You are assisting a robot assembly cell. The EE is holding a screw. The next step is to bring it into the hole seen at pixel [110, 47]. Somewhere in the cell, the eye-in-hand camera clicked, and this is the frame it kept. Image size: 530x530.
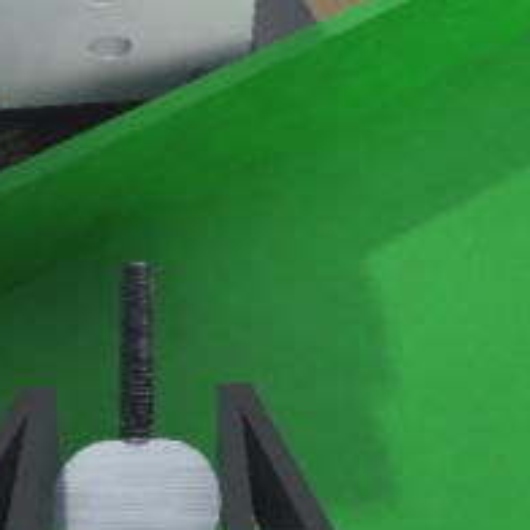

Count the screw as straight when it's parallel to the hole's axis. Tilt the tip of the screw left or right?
Left
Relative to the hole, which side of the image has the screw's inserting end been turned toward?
Right
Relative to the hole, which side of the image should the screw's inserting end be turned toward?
Left
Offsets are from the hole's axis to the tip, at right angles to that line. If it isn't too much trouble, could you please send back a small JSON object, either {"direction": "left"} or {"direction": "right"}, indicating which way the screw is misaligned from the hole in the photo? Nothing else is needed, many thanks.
{"direction": "right"}
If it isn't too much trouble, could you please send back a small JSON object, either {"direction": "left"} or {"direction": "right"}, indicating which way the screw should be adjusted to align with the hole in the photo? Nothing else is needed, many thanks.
{"direction": "left"}
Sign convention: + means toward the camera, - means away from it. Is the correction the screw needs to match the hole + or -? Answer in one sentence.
The correction is +.
